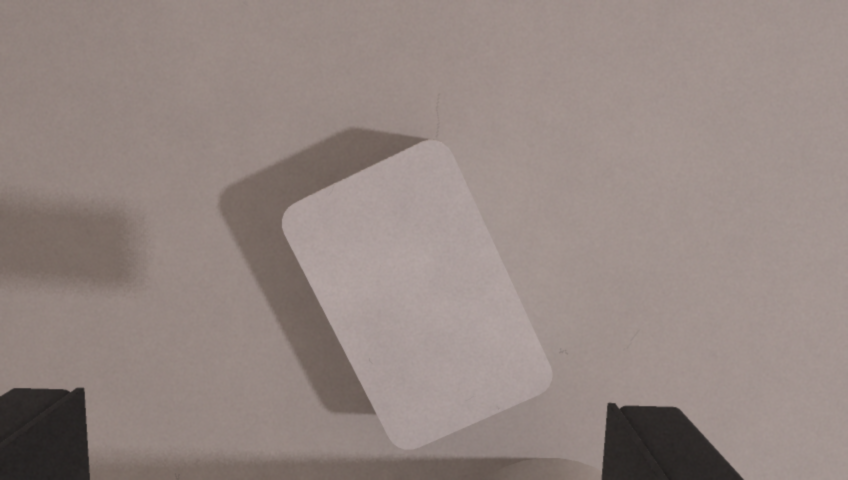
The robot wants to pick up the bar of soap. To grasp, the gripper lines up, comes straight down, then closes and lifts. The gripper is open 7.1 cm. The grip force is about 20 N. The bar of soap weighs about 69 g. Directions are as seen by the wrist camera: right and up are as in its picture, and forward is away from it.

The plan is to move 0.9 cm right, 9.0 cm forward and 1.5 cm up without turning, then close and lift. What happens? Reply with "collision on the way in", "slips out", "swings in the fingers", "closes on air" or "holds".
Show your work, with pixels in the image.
Open fingertips: [291, 292] and [545, 299]
Their height above the table: 1.9 cm
Way in: clear.
The fingers overlap it by 0.4 cm from their tips.
Width at the pads: 6.5 cm
Once gripped, the pads press on it about 15° from head-on.
Weight: about 69 g
Center of mass: [420, 291], 0.1 cm horizontally from the middle of where it's gripped
The pads can hold that.
Answer: holds

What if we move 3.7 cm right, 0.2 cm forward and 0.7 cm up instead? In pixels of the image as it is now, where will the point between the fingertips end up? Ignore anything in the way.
[610, 413]

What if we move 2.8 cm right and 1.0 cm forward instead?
[537, 442]
